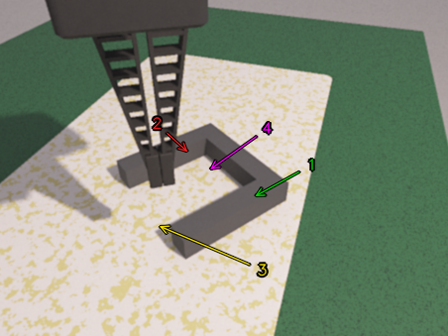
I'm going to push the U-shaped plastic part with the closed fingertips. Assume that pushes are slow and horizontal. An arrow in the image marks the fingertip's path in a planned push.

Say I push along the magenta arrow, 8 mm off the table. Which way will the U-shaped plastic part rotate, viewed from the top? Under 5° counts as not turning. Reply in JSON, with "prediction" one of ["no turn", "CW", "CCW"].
{"prediction": "CCW"}
